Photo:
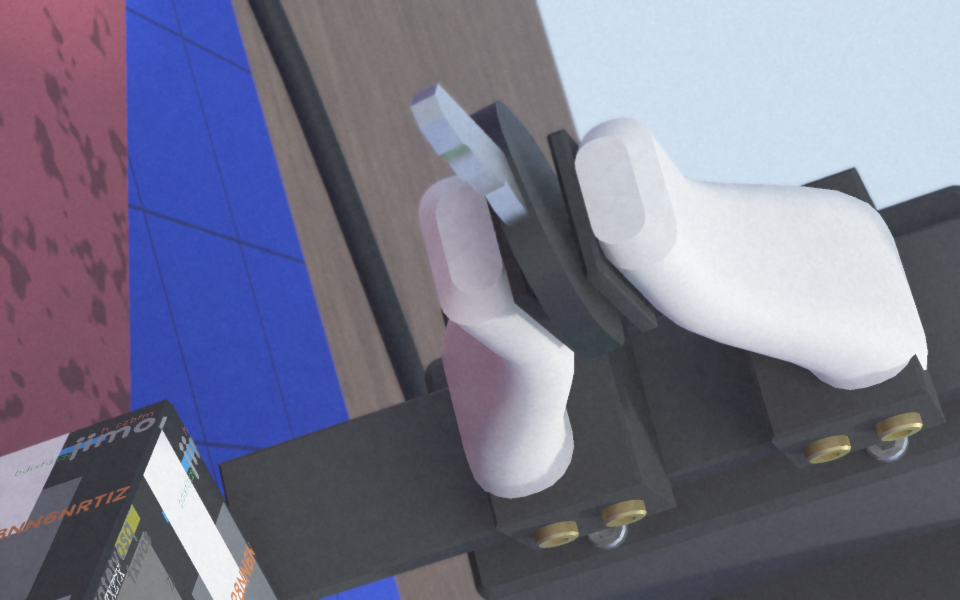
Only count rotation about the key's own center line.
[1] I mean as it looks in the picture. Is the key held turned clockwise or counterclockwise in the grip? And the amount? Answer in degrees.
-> 8° counterclockwise
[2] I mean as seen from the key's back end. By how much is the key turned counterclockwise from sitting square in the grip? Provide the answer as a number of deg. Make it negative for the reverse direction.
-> -8
